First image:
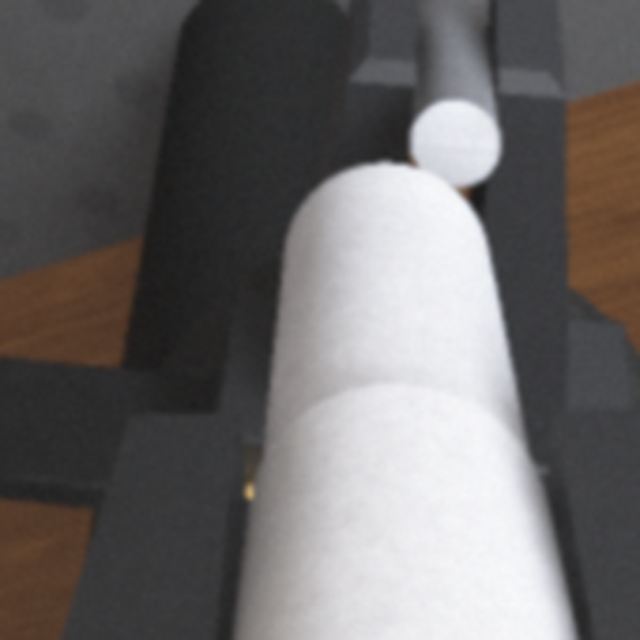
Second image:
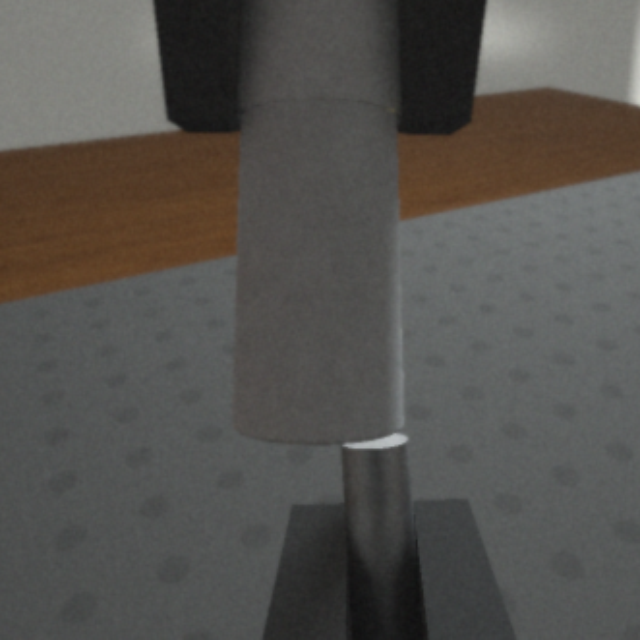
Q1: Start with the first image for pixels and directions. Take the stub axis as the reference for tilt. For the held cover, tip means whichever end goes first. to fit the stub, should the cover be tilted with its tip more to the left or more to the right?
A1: right
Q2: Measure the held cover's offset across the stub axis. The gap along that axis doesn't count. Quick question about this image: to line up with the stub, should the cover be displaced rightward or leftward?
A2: It should be displaced rightward.
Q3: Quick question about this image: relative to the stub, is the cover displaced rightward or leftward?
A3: It's displaced leftward.
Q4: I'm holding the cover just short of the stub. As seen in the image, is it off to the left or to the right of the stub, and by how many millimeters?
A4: To the left, 4.5 mm
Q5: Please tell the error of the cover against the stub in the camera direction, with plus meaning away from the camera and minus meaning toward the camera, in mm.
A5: +7.0 mm
